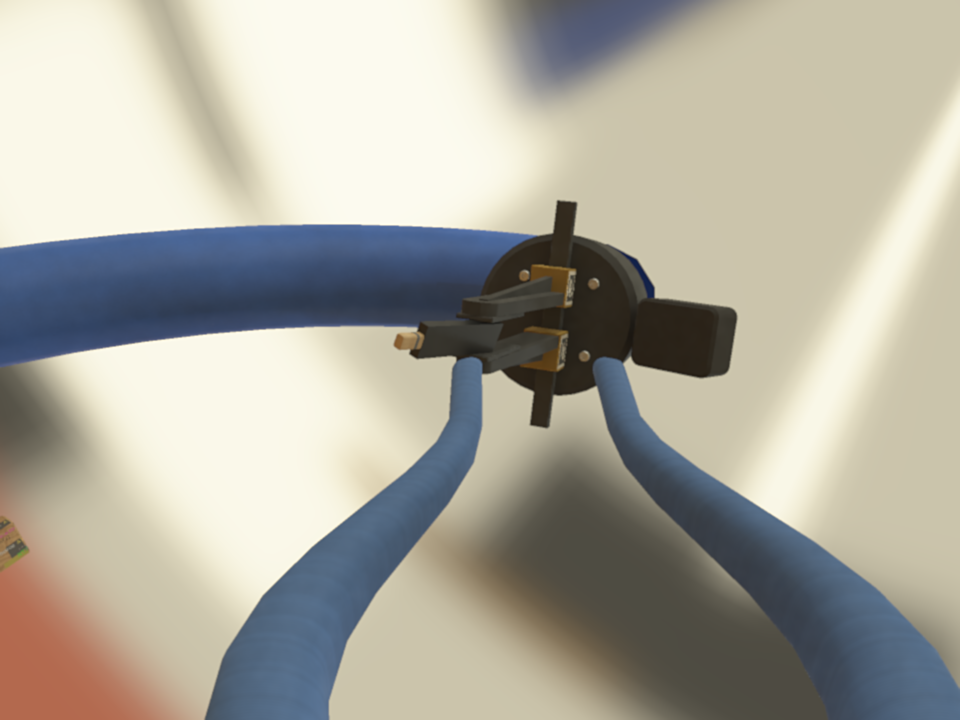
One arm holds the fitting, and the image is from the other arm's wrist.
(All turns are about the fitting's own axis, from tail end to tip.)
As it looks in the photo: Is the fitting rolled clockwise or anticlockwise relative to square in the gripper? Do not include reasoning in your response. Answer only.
clockwise
